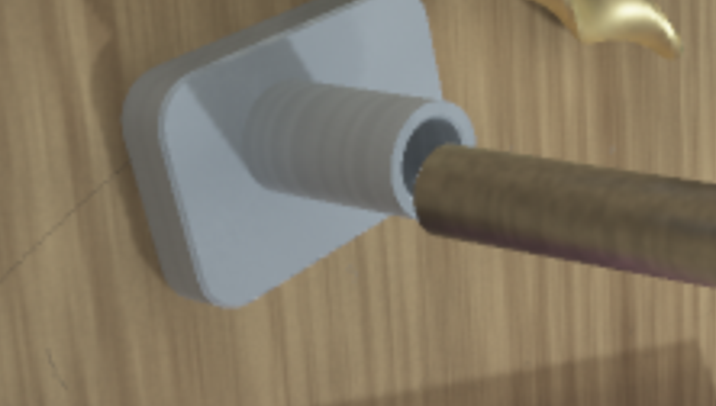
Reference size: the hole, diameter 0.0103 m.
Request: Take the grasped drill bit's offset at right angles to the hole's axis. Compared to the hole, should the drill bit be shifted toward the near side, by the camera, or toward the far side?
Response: Toward the far side, 11.9 mm.
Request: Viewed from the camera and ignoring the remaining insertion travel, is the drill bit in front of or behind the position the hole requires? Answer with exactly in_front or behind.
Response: in_front
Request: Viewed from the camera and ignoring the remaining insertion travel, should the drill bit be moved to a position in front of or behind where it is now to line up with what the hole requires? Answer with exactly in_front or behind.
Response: behind
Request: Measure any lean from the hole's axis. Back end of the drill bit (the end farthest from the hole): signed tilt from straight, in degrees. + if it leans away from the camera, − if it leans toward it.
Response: 2°
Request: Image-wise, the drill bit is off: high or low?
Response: Low
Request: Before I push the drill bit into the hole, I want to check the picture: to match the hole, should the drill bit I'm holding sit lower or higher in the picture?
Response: higher
